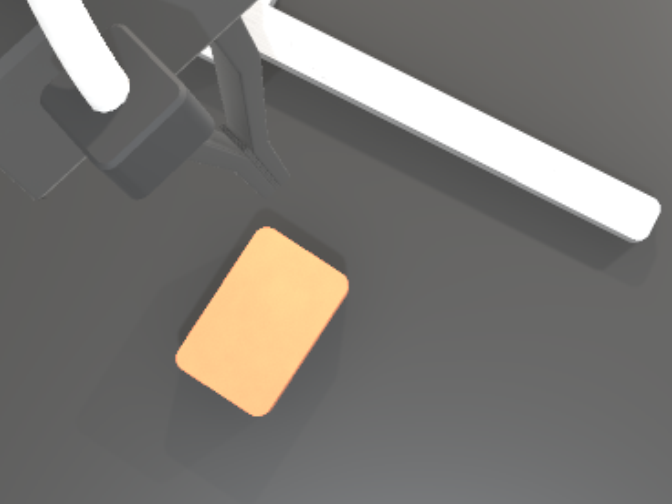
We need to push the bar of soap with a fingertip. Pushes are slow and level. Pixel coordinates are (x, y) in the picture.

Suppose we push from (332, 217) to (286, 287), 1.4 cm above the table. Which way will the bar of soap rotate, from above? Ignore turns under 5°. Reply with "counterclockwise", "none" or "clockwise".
none
